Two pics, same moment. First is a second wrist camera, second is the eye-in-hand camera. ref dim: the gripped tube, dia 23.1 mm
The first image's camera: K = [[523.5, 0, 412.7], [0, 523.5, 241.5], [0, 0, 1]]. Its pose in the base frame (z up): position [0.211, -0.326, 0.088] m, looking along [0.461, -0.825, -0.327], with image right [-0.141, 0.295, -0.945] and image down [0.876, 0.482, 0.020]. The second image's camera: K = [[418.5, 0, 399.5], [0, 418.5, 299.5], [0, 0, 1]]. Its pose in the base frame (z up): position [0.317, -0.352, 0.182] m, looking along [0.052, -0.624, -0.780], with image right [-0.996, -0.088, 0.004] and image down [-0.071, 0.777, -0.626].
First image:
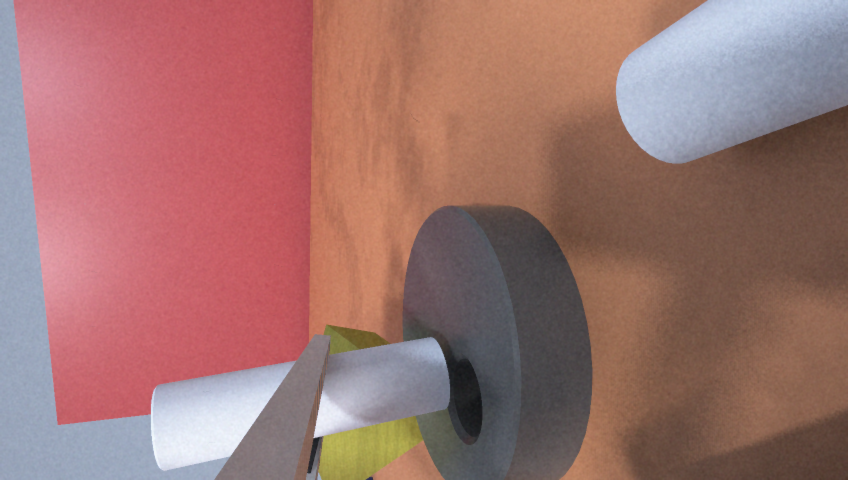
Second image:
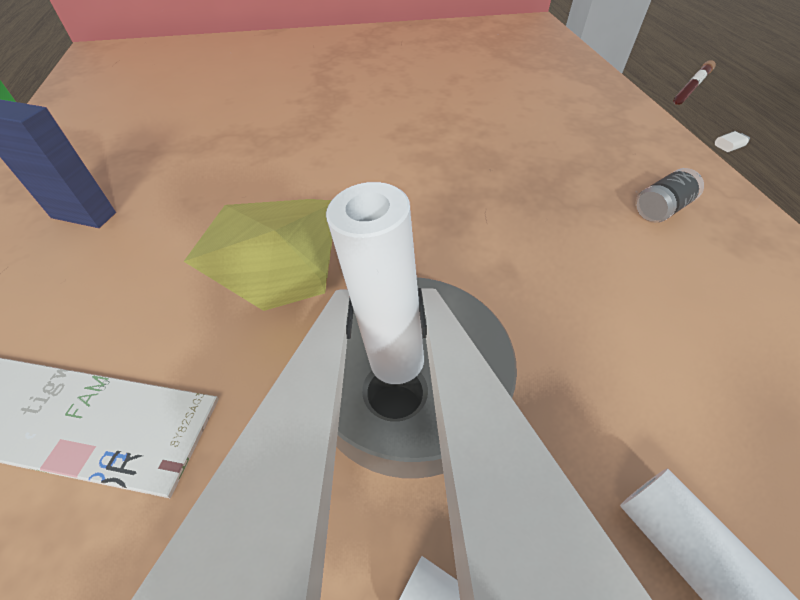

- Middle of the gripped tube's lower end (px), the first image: (436, 372)
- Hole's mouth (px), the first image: (462, 397)
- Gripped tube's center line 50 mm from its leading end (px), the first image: (279, 403)
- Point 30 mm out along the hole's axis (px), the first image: (367, 409)
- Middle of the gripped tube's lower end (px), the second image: (397, 359)
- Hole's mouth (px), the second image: (395, 390)
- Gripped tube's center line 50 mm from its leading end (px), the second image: (382, 283)
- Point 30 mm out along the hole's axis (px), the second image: (394, 351)
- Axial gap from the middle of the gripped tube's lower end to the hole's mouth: 4.1 mm
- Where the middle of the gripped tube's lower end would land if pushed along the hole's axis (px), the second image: (397, 364)
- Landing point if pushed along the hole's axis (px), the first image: (448, 371)

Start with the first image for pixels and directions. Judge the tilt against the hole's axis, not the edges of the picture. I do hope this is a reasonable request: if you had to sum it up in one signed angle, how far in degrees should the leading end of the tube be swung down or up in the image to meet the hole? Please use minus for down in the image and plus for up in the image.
-4°

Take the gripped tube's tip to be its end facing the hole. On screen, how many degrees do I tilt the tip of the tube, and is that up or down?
4°, down

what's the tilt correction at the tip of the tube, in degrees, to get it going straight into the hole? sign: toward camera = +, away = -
-3°

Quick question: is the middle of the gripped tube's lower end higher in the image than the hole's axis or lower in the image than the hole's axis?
Higher

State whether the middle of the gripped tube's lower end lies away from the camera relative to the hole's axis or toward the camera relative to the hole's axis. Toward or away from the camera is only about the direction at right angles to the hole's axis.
Away

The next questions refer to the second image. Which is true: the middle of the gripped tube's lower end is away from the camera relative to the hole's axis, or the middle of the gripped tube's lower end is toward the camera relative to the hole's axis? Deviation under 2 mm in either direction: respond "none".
Away

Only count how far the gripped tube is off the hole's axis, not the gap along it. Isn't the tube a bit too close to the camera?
No

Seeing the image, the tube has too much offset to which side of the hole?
The right

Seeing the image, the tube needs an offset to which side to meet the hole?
The left
